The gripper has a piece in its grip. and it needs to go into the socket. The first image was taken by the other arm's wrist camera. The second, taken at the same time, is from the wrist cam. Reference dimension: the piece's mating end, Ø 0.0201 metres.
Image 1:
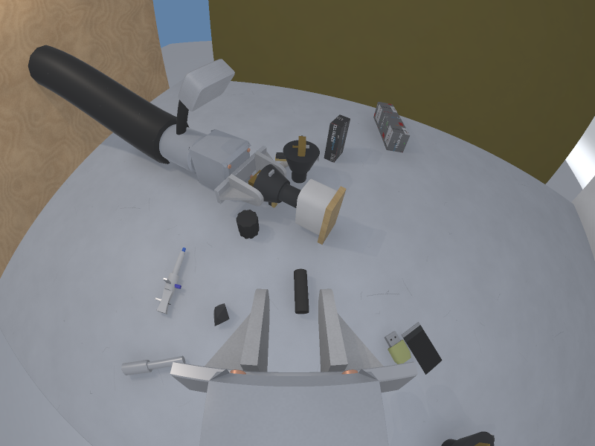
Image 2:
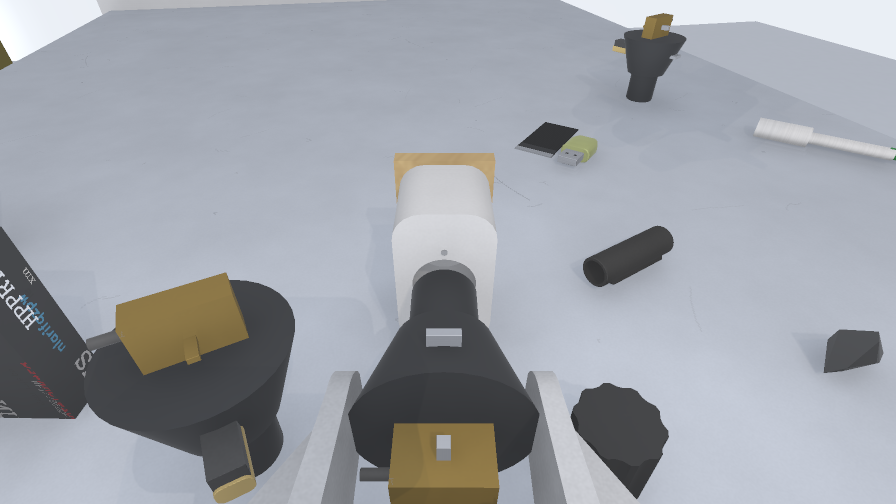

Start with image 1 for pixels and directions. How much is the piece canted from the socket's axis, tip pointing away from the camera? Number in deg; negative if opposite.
0.1
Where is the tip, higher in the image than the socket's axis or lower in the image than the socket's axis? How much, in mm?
Higher, 0.1 mm
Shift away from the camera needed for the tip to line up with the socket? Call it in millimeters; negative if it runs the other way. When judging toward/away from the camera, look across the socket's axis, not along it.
0.0
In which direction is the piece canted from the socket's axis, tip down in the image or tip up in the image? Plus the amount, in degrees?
Down, 0.2°
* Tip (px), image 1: (300, 200)
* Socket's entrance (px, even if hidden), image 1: (303, 201)
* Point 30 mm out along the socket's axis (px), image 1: (279, 190)
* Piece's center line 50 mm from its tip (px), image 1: (262, 181)
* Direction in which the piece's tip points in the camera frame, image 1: [0.86, 0.45, -0.25]
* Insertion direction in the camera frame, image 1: [0.86, 0.45, -0.26]
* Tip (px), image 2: (444, 292)
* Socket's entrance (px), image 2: (444, 284)
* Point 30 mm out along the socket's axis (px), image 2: (444, 359)
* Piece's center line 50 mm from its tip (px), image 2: (443, 445)
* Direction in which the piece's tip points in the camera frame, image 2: [0.00, -0.61, 0.79]
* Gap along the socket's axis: 4.0 mm
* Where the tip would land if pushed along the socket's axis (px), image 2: (444, 284)
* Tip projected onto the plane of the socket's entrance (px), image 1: (303, 201)
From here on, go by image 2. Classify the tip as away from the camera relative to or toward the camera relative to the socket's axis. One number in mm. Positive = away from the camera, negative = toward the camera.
-0.1
